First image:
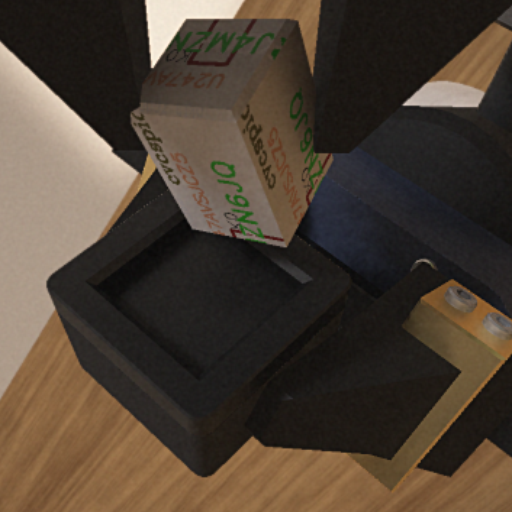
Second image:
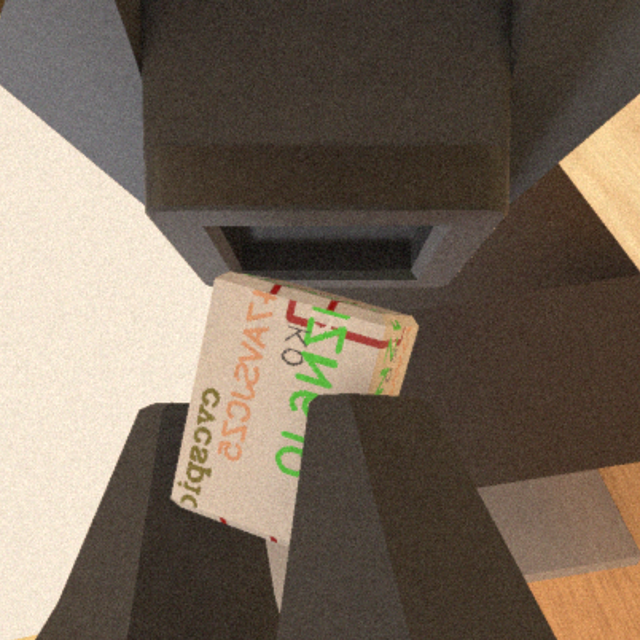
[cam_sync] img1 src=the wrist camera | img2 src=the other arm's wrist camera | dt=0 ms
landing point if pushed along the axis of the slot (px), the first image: [260, 231]
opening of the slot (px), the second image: [326, 257]
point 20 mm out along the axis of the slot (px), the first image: [193, 179]
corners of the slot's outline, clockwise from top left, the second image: [215, 229], [438, 228], [410, 278], [243, 278]

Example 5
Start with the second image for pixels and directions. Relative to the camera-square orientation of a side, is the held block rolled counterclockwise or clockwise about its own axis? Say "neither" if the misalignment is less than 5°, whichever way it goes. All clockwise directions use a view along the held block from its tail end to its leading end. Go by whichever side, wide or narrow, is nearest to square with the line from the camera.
counterclockwise
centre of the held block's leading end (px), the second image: [327, 295]
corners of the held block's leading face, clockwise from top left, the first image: [243, 157], [326, 167], [285, 245], [201, 229]
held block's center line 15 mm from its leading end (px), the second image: [291, 442]
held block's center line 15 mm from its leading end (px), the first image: [229, 116]
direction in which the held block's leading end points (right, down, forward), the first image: [0.32, 0.44, 0.84]

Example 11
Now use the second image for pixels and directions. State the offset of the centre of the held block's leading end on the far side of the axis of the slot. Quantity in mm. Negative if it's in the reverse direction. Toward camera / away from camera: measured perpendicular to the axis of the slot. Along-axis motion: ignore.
-13.4

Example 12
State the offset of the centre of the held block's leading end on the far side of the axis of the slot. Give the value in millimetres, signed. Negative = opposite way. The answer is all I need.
-13.4

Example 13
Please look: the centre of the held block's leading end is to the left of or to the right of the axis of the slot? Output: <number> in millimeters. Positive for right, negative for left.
0.1
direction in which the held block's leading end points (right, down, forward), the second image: [0.25, -0.92, -0.29]
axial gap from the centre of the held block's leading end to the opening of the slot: 6.9 mm

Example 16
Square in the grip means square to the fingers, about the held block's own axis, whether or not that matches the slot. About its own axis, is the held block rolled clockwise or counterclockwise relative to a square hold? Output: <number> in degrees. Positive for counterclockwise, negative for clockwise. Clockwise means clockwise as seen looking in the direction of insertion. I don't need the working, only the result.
-28

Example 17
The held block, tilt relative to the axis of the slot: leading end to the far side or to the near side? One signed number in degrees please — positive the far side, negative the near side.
-13

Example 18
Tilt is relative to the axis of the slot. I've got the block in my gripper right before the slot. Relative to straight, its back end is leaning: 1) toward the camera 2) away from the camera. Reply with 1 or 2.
2

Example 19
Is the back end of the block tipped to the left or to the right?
left

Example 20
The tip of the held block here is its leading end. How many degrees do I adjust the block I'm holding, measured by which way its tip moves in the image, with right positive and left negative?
-15°
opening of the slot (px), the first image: [199, 280]
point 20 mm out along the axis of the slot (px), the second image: [327, 431]

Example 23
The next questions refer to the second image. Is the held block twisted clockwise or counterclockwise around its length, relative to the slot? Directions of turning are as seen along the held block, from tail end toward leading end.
counterclockwise

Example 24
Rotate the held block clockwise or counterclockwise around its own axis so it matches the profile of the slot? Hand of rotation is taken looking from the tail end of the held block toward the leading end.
clockwise
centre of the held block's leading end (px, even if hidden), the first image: [263, 198]
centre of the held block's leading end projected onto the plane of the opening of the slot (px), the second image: [327, 221]

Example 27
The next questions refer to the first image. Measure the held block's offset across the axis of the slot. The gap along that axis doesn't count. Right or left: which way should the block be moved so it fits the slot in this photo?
left

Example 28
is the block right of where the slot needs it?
yes
